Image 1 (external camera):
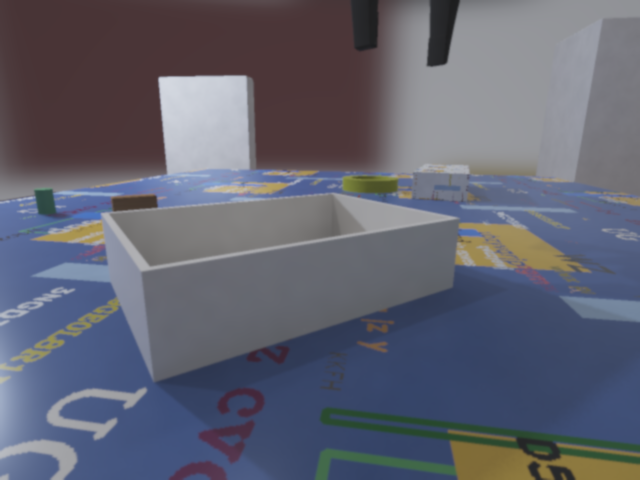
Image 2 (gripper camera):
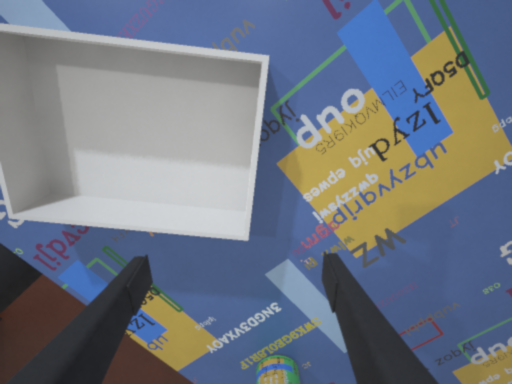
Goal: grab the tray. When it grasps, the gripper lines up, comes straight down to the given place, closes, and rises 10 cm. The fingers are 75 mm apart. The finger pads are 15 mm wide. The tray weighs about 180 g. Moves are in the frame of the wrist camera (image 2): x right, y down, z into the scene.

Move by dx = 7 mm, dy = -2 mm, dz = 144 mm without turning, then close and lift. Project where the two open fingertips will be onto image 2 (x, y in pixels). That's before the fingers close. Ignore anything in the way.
(214, 225) and (294, 223)

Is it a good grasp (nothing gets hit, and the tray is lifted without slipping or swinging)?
No.
